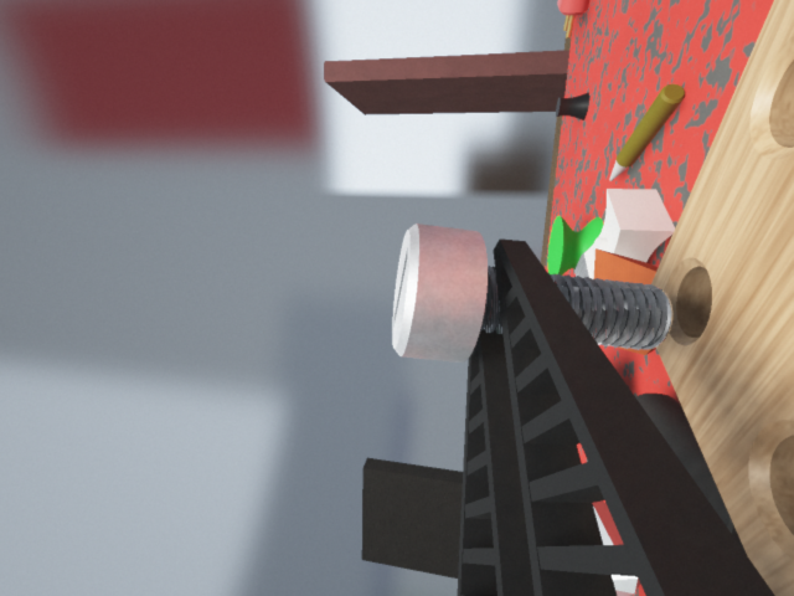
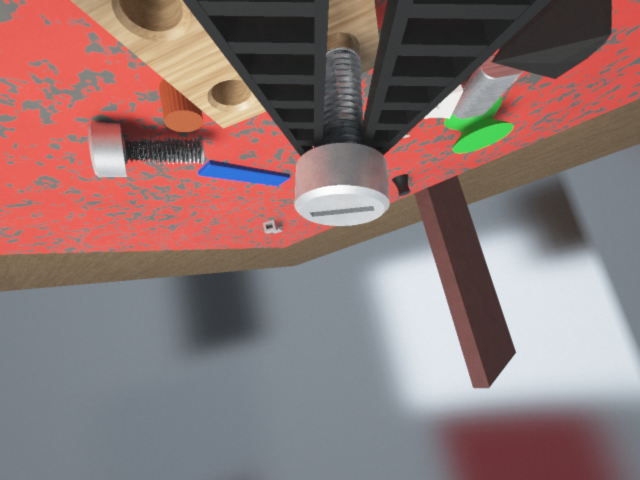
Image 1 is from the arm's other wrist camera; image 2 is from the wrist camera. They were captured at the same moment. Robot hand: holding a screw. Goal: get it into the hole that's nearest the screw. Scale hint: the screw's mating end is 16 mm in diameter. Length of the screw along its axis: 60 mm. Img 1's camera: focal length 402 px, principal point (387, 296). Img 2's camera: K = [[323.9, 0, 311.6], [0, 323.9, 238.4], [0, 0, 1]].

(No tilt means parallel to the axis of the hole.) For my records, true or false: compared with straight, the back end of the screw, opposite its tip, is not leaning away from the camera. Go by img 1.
True
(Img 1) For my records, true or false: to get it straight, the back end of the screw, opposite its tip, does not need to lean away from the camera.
False
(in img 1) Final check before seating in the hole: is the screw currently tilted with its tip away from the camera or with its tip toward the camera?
It is tilted with its tip 15° away from the camera.
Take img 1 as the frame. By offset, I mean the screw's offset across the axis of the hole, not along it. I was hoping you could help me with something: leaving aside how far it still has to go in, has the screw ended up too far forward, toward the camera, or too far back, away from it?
forward
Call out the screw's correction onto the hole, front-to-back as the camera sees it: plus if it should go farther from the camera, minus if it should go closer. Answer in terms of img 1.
+2.9 mm
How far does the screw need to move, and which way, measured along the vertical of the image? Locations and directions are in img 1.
4.4 mm toward the top
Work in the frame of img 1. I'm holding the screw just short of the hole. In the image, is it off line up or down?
down
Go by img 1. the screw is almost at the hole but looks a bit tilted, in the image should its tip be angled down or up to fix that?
its tip should be angled up.
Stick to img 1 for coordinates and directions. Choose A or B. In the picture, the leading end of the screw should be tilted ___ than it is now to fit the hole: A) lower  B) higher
B
